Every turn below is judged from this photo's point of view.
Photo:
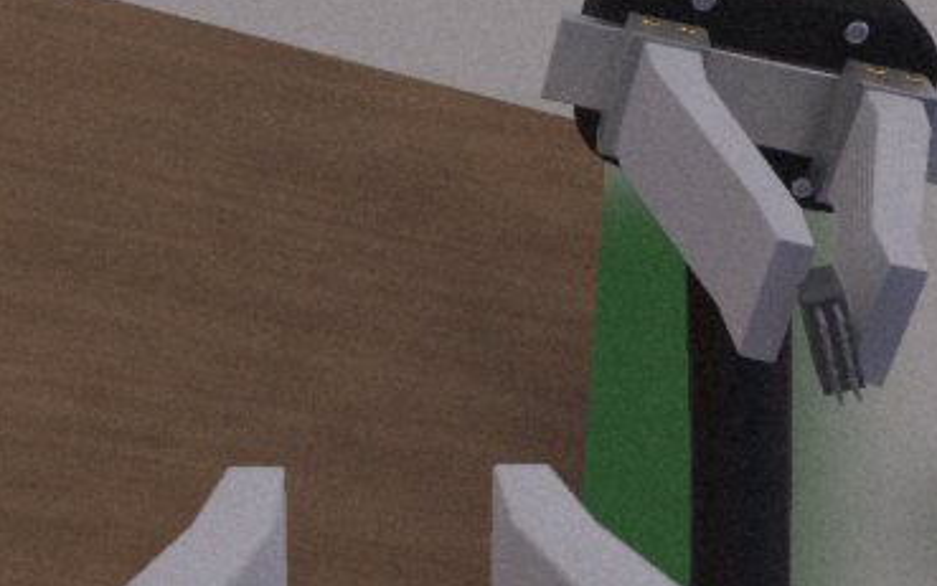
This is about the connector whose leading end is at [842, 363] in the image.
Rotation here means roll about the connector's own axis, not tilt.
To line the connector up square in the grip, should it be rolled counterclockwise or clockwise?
Clockwise
